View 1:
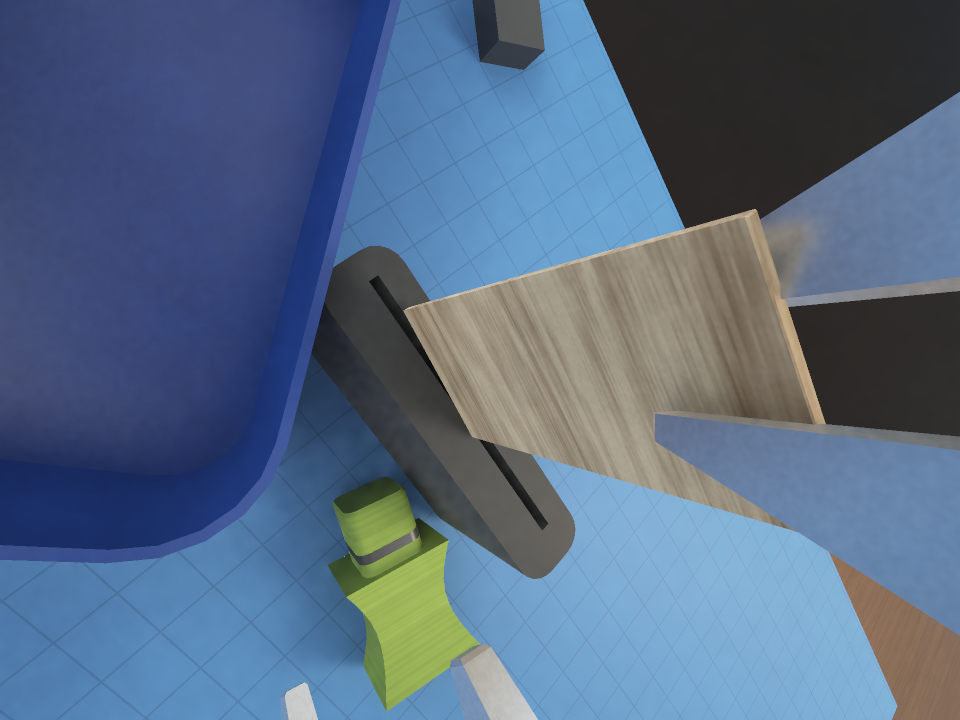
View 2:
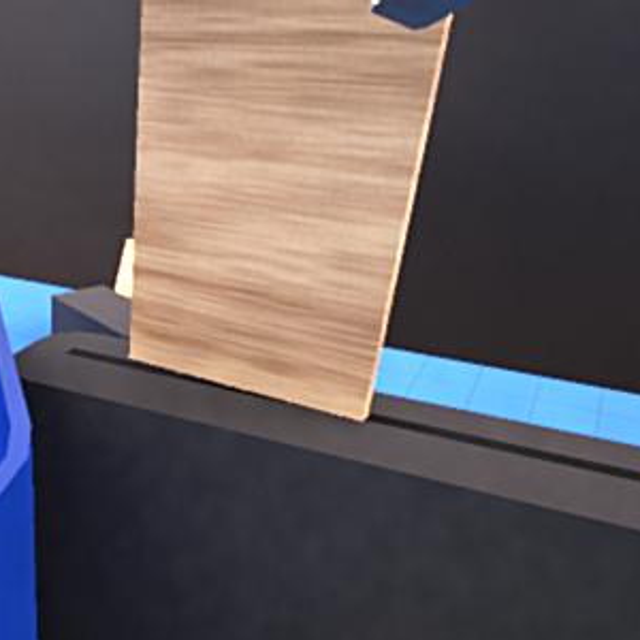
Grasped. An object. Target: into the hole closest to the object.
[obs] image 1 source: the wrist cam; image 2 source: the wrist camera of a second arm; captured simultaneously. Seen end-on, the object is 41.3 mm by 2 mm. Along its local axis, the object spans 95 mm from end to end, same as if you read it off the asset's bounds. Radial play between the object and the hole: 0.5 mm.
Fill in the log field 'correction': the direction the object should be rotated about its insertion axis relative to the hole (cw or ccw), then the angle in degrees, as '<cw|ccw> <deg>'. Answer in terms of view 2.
ccw 6

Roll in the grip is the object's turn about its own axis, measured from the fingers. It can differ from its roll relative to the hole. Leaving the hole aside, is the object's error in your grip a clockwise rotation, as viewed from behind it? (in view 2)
No

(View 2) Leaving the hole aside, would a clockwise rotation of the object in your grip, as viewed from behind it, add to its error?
No

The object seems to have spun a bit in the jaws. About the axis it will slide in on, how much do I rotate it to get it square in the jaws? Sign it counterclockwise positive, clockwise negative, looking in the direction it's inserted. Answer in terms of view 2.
-31°

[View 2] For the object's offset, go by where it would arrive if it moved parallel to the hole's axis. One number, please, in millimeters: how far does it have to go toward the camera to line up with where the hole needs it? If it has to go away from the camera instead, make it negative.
-3 mm

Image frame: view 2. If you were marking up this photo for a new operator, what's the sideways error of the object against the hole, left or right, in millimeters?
Right, 10 mm
